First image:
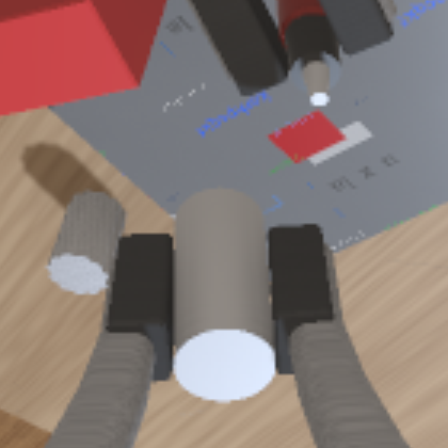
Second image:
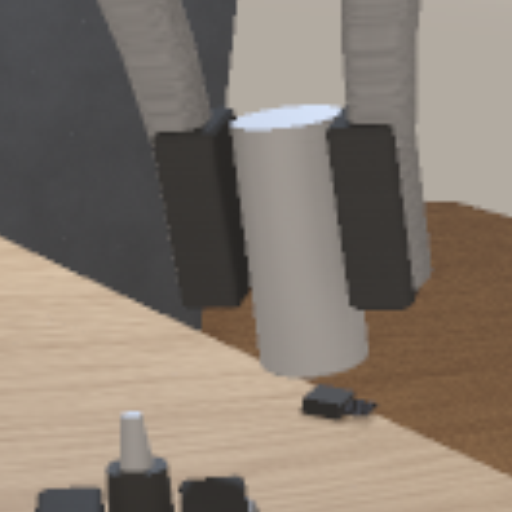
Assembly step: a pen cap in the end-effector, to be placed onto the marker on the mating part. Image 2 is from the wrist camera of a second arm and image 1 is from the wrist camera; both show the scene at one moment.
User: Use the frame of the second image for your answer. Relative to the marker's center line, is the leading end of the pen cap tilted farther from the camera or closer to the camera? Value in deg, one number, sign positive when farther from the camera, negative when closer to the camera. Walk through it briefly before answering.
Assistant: If it were straight, the pen cap would be seen about 74° from end-on
It's seen about 70° from end-on
Its back end leans 74 - 70 = 4° closer to the camera, so its leading end points farther from the camera
Answer: +4
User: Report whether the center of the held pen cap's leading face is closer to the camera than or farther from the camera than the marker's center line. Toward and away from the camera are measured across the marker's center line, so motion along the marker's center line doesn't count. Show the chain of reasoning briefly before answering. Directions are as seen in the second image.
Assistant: The second image: leading end at (314, 359), marker at (131, 414)
The first image: leading end at (219, 222), marker at (319, 99)
Let g be the gap along the axis, d the offset away from the second image's camera, and s the offset to the right in the second image
s ≈ 20.4 mm
In the second image it looks 4.1 mm out along the axis: 0.95 g + 0.3 d - 0.02 s = 4.1
In the first image it looks 15.0 mm out along the axis: 0.61 g + 0.76 d + 0.23 s = 15.0
Solving: g = 0.6 mm, d = 13.1 mm
Answer: farther
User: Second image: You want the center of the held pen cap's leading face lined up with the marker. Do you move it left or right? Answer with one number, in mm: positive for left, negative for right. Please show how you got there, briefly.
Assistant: Leading end at (314, 359), marker at (131, 414)
Gap along the axis ≈ 0.6 mm
Pushed straight on, it lands at (314, 364)
Its miss has a component of 186.9 px right
Scale that way ≈ 9.17 px/mm
Offset = 186.9 / 9.17 = 20.4 mm
Answer: +20.4
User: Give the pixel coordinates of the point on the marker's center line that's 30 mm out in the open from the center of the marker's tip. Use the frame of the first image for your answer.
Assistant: (340, 264)
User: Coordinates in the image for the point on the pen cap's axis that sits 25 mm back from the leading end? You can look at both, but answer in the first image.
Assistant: (224, 348)
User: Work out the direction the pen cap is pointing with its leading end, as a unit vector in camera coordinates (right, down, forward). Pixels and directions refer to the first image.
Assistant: [-0.03, -0.47, 0.88]
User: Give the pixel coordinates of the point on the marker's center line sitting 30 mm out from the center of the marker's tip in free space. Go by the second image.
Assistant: (104, 131)
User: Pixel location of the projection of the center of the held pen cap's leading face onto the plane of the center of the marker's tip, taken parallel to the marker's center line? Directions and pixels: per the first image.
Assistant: (219, 219)
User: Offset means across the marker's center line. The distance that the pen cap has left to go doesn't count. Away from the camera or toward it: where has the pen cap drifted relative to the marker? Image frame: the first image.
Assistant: Away from it
